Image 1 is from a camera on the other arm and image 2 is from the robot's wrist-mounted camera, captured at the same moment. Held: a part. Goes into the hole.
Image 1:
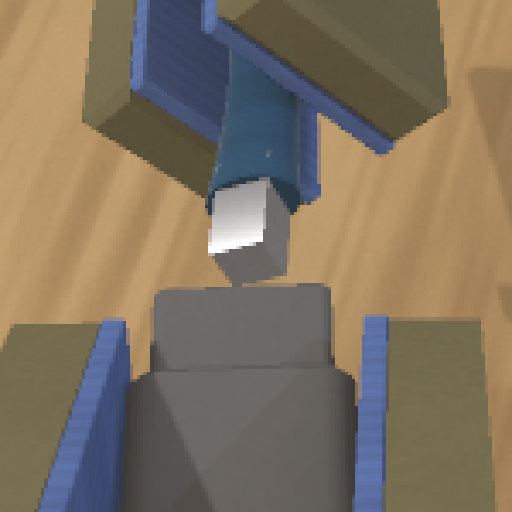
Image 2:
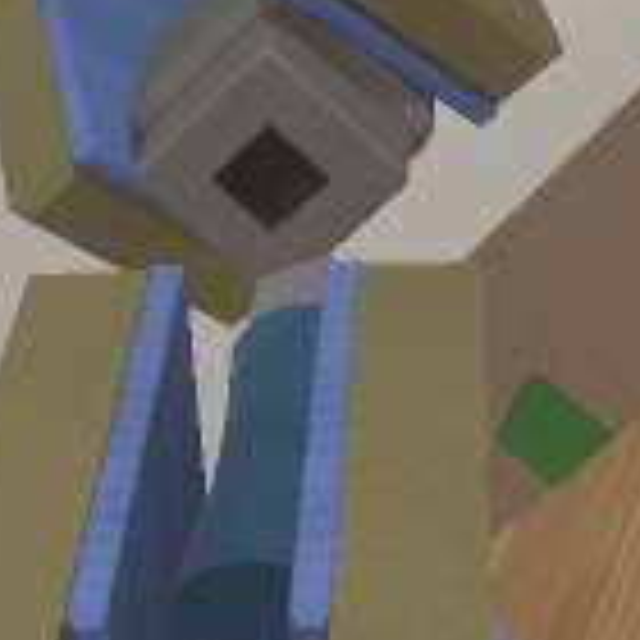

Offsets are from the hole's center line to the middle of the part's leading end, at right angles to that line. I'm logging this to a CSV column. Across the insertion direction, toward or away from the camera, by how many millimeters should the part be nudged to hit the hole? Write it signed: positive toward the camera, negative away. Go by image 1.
4.2
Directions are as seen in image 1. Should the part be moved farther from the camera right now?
No
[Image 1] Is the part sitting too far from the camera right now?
Yes
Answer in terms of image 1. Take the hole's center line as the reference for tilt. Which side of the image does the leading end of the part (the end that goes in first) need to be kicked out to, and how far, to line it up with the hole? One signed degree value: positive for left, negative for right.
-3.6°
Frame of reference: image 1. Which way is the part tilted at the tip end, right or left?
Left
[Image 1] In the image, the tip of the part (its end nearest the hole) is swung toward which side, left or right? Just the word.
left
